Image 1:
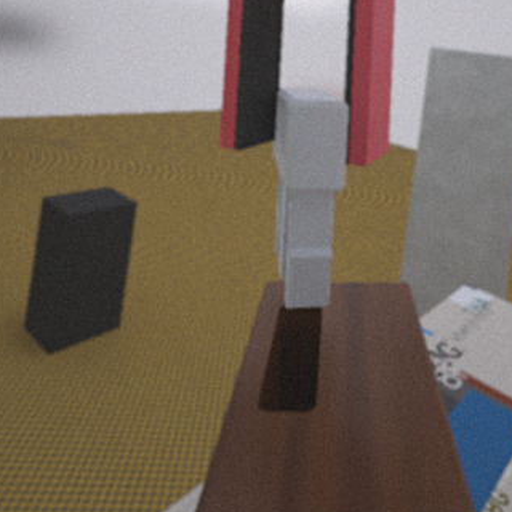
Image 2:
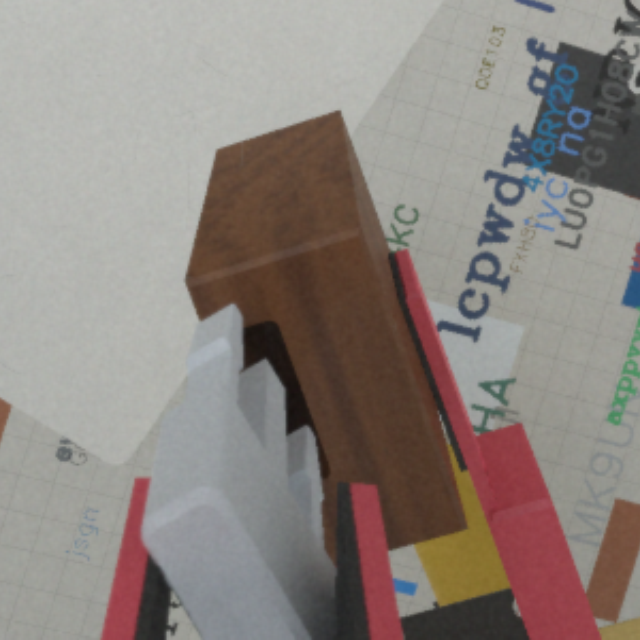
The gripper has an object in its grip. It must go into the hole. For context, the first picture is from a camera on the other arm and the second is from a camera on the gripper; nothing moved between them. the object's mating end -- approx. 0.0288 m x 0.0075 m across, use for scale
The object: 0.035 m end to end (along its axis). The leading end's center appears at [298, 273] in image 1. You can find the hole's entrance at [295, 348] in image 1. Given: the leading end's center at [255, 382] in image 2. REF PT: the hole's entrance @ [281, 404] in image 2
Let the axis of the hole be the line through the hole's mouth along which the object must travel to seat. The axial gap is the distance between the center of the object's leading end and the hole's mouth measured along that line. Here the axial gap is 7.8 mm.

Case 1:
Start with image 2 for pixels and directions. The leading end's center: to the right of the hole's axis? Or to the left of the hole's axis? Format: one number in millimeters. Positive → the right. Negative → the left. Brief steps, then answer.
Leading end at [255, 382], hole at [281, 404]
Gap along the axis ≈ 7.8 mm
Pushed straight in, it lands at [258, 345]
Its miss has a component of 25.7 px to the left
Scale that way ≈ 5.79 px/mm
Offset = 25.7 / 5.79 = 4.4 mm
So: -4.4
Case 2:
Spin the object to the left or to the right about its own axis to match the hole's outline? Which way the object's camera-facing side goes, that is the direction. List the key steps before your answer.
Across its leading end, its midline runs from [235, 394] to [275, 371]
Matched to the hole, that would run from [233, 389] to [277, 375]
So it's rolled about 11° to the left
So: right
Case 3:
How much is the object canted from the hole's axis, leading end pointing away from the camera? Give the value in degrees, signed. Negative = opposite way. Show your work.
If it were straight, the object would be seen about 41° from end-on
It's seen about 38° from end-on
Its back end leans 41 - 38 = 3° nearer to the camera, so its leading end points further from the camera
So: 3
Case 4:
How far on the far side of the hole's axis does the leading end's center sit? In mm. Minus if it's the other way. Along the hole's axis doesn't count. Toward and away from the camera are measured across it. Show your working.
Image 2: leading end at [255, 382], hole at [281, 404]
Image 1: leading end at [298, 273], hole at [295, 348]
Let g be the gap along the axis, d the offset away from image 2's camera, and s the offset to the right in image 2
s ≈ -4.4 mm
In image 2 it looks -2.6 mm out along the axis: 0.66 g + 0.75 d + 0.02 s = -2.6
In image 1 it looks 12.4 mm out along the axis: 0.86 g - 0.45 d - 0.23 s = 12.4
Solving: g = 7.9 mm, d = -10.3 mm
So: -10.3
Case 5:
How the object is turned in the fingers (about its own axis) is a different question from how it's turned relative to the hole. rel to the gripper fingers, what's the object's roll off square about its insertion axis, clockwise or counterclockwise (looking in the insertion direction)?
counterclockwise
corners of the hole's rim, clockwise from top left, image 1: [280, 304], [323, 304], [316, 412], [255, 411]
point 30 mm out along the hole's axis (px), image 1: [295, 175]
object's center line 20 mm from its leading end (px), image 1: [304, 171]
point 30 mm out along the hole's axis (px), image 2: [276, 602]
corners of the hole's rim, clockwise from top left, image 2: [228, 332], [276, 318], [333, 476], [286, 490]
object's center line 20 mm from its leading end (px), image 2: [252, 501]
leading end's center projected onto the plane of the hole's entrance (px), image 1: [298, 314]
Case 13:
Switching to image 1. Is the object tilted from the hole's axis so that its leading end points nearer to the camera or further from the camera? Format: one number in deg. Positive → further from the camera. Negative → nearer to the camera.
-1
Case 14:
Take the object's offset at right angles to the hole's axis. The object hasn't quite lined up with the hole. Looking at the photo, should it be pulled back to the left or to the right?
It should be pulled back to the left.
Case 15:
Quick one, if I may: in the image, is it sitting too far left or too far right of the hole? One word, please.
right
